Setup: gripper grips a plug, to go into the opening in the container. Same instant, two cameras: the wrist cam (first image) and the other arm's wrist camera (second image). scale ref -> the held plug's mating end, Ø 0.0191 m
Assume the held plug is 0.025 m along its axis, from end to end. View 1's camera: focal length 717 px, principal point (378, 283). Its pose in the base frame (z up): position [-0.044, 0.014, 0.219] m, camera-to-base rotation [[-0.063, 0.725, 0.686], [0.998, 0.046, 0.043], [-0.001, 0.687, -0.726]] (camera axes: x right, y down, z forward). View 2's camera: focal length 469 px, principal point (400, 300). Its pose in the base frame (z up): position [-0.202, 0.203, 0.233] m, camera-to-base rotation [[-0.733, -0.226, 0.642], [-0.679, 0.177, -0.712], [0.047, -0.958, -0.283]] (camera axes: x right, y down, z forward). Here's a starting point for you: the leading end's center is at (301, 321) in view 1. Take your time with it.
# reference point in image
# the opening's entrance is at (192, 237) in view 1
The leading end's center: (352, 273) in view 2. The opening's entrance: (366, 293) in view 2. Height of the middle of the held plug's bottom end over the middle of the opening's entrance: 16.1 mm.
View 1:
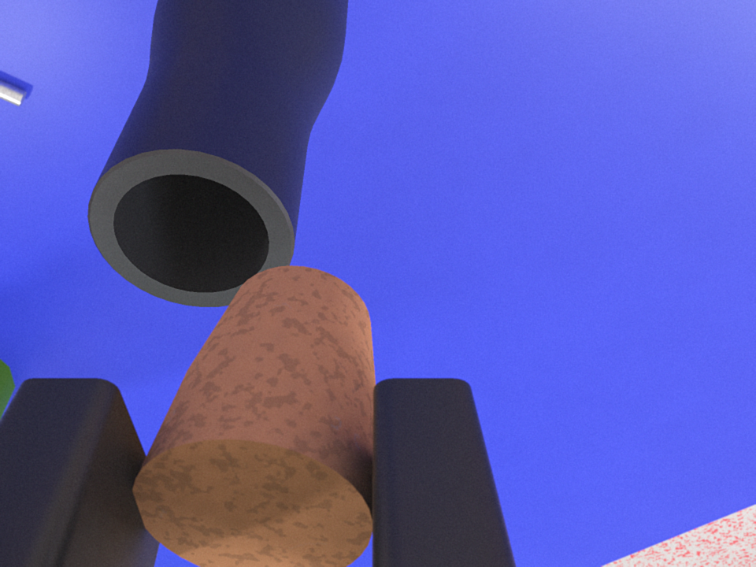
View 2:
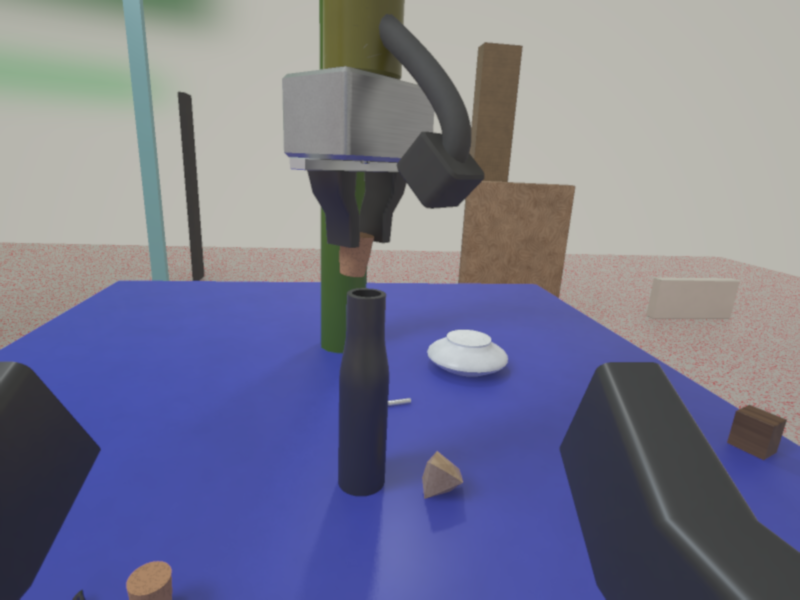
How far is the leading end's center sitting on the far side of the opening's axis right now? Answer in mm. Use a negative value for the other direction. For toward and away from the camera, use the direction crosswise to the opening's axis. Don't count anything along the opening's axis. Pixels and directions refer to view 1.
-5.3
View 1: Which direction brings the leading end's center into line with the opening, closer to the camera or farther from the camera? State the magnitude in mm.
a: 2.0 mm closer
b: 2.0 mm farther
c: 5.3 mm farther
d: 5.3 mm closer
c
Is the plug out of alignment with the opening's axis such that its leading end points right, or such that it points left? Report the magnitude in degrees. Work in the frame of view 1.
right, 6 degrees
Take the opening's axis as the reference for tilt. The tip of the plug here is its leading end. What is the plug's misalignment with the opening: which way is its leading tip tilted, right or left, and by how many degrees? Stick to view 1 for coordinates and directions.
Right, 6 degrees
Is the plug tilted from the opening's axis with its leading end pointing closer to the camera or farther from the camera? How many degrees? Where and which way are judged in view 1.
farther, 4 degrees
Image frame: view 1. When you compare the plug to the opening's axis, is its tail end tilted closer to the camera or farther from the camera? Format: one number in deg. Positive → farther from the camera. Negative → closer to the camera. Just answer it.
-4
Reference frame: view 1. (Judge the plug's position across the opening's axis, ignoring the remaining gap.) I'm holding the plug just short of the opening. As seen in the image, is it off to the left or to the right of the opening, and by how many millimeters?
To the right, 14.5 mm
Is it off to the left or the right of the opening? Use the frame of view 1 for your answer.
right
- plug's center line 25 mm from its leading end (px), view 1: (253, 516)
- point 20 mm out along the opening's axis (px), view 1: (157, 355)
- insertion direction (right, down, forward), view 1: [0.00, -0.69, 0.73]
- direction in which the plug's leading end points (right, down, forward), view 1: [0.08, -0.62, 0.78]
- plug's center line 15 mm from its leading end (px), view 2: (355, 250)
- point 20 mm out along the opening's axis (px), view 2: (367, 263)
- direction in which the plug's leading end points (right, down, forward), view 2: [-0.17, 0.95, 0.28]
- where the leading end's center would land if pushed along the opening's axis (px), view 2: (351, 297)
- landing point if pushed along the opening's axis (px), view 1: (311, 230)
